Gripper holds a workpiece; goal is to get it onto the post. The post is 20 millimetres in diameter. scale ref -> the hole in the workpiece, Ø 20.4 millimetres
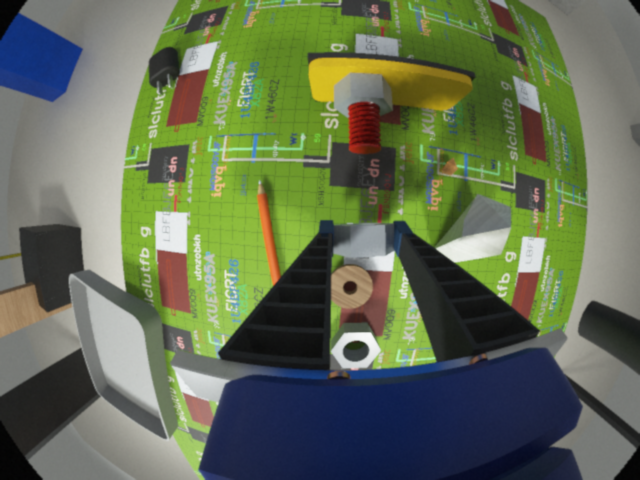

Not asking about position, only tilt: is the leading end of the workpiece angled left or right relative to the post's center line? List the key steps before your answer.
Leading end at (363, 223)
10 mm back along its center line: (364, 240)
If it were straight, that would be at (363, 240)
The difference has a component of 0.7 px right
At about 1.68 px/mm, that's 0.7 / 1.68 = 0.4 mm
Its back end leans asin(0.4 / 10) = 2° that way, so its leading end points left
Answer: left
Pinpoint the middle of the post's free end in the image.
(365, 150)
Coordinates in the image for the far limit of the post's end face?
(365, 153)
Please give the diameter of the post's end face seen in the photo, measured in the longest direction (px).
30
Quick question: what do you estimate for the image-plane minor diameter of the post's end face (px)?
8
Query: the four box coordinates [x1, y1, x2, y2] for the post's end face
[350, 146, 380, 153]
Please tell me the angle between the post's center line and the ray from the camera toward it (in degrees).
75
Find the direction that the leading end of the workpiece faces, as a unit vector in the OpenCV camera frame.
[-0.03, -1.00, -0.06]
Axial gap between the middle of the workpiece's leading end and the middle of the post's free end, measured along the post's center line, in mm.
44.2 mm
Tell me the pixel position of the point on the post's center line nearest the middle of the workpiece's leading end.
(365, 224)
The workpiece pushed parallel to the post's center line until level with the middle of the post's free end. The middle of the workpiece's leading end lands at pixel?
(363, 150)
